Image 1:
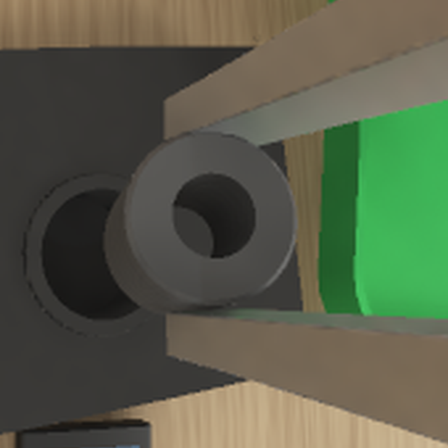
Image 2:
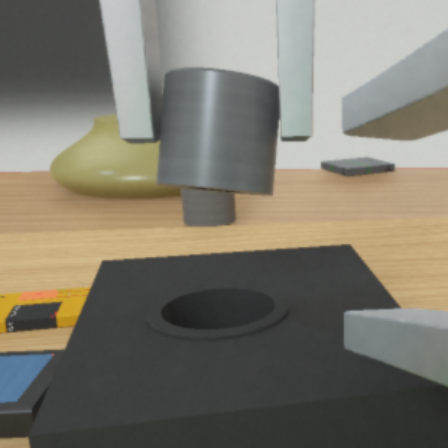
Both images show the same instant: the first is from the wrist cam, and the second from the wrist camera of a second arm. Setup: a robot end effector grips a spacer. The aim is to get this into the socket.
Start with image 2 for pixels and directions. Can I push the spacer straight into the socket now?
Not yet. Tilt the spacer's rear end 8 deg to the left and 13 deg toward the viewer, pivoting on its leading end. Move the spacer 1.0 mm to the left and 2.4 mm away from the viewer. Then guide it straight in.
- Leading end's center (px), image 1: (178, 242)
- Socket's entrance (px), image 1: (104, 254)
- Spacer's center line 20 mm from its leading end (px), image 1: (207, 220)
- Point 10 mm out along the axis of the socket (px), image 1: (123, 252)
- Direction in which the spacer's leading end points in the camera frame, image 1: [-0.24, 0.14, 0.96]
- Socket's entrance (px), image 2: (218, 307)
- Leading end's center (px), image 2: (215, 190)
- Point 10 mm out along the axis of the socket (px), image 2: (216, 267)
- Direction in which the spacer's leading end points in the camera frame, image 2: [-0.09, 1.00, 0.03]
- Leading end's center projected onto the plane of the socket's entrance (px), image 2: (223, 310)
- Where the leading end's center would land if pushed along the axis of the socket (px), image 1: (115, 248)
